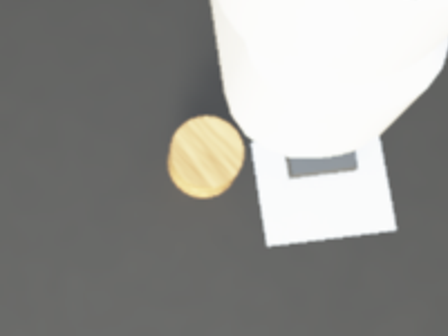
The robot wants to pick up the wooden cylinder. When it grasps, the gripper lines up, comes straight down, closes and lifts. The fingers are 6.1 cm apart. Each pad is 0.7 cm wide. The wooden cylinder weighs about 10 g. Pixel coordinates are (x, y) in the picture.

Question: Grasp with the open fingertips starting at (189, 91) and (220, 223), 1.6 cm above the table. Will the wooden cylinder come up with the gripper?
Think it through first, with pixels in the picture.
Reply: Way in: clear.
The fingers overlap it by 0.6 cm from their tips.
Width at the pads: 3.1 cm
Once gripped, the pads press on it head-on.
Weight: about 10 g
Center of mass: (205, 157), 0.1 cm horizontally from the middle of where it's gripped
The pads can hold that.
Answer: Yes.
